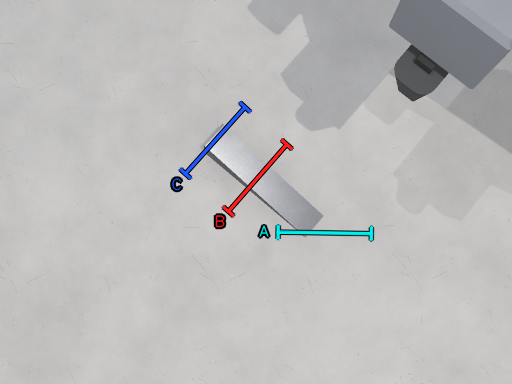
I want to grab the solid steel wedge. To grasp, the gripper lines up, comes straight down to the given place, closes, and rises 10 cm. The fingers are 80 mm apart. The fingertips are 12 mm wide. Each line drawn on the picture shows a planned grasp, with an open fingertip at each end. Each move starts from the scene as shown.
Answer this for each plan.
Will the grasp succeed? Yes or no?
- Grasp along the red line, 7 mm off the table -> Yes
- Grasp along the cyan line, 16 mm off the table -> No
